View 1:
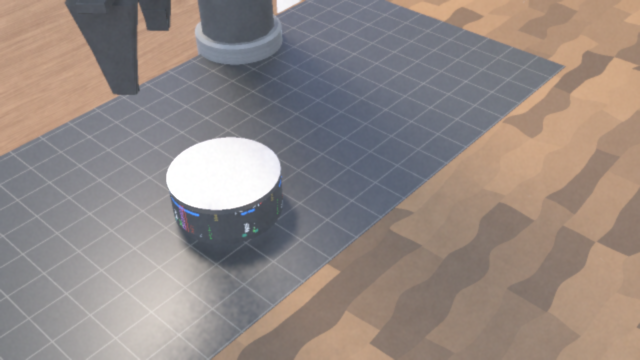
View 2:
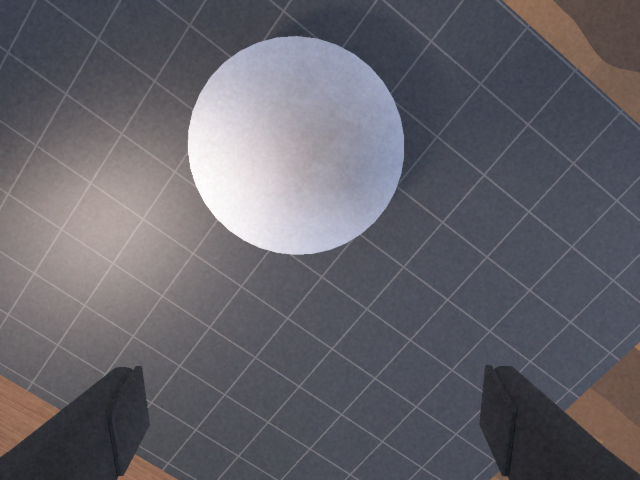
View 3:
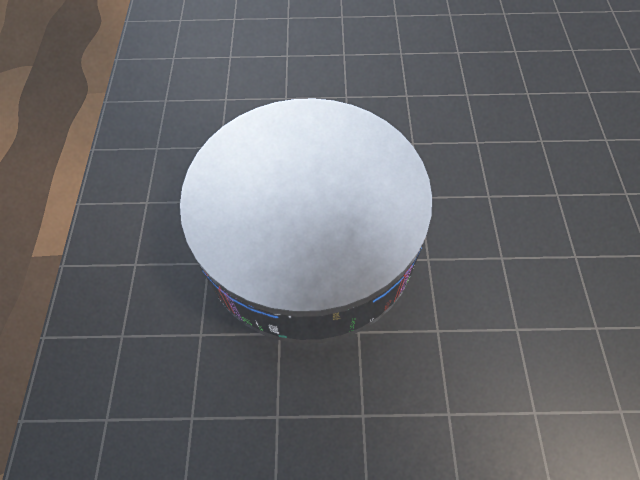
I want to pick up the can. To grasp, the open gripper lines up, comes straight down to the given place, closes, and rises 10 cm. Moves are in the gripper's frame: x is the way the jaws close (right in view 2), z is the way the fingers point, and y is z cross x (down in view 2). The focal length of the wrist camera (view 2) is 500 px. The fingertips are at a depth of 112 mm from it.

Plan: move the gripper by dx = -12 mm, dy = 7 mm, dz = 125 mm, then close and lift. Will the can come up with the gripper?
No

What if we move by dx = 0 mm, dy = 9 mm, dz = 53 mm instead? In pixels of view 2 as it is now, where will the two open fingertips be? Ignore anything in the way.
(204, 324) and (432, 323)

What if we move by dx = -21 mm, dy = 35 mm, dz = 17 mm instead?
(107, 467) and (376, 467)

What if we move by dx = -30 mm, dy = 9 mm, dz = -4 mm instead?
(11, 442) and (348, 442)

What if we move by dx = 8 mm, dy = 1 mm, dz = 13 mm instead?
(196, 367) and (498, 366)

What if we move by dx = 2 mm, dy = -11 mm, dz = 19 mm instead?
(177, 313) and (472, 312)
